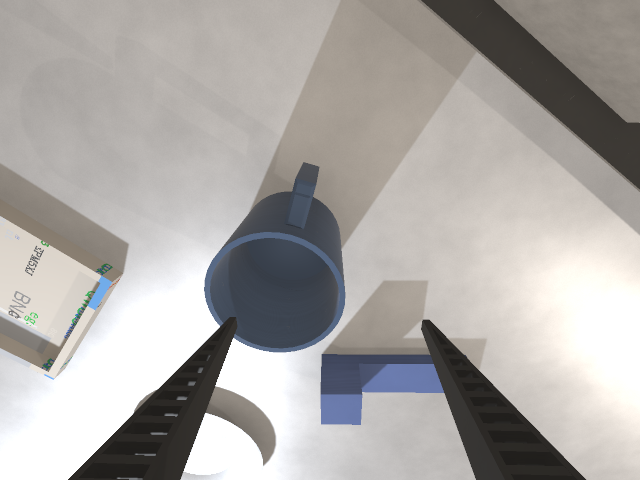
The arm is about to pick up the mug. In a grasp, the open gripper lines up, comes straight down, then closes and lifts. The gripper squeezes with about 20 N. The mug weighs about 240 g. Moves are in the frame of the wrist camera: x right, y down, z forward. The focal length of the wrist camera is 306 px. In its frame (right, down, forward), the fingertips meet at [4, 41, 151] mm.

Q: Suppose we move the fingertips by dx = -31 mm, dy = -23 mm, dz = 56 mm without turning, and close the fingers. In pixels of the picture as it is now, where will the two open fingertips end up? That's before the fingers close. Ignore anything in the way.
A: [214, 266] and [348, 267]

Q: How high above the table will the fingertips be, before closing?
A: 62 mm

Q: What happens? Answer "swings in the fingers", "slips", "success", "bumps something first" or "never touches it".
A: success

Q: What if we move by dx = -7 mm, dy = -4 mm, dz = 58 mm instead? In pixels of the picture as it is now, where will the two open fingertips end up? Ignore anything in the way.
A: [249, 293] and [382, 295]

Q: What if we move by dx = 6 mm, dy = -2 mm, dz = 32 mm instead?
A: [260, 304] and [413, 306]

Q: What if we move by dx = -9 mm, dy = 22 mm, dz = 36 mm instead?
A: [237, 341] and [386, 344]
